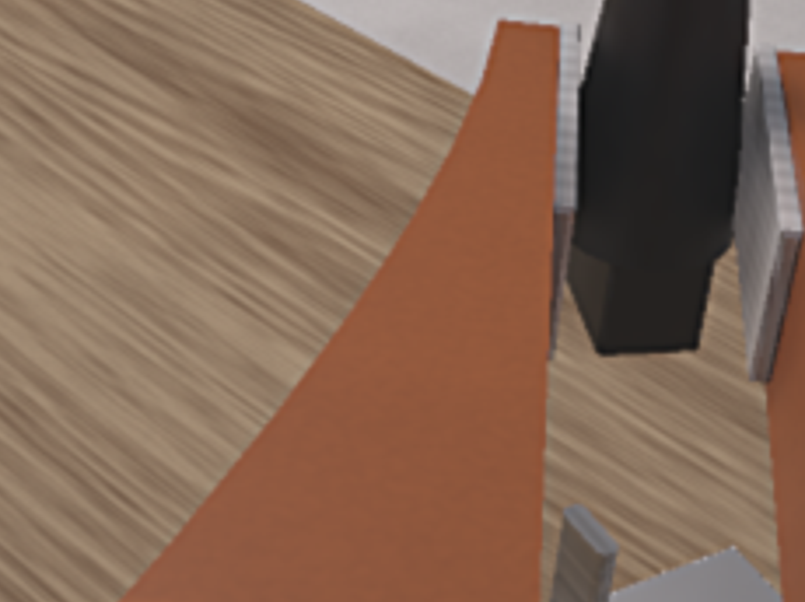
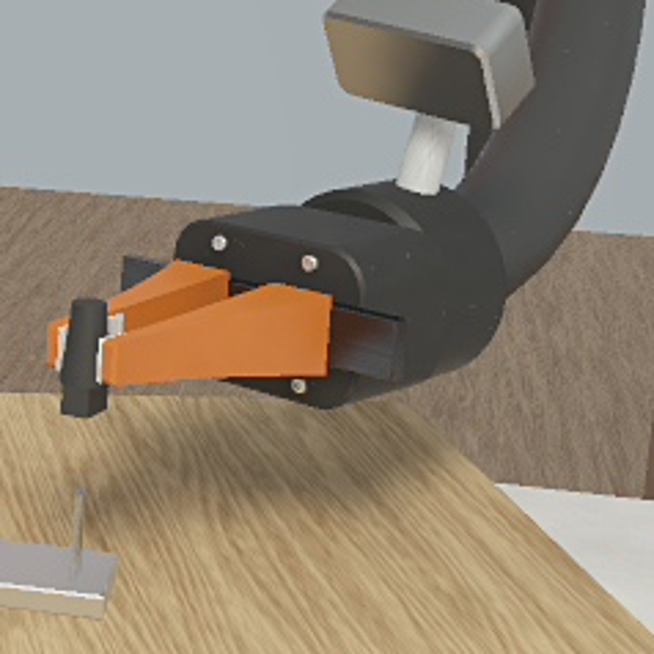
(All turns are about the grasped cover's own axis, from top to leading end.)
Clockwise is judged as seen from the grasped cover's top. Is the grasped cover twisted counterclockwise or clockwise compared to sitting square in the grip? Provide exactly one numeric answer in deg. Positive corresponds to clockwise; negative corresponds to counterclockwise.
-14.9
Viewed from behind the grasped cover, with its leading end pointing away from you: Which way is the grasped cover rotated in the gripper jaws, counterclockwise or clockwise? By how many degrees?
Counterclockwise, 14.9°
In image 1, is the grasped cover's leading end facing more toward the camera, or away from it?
Away
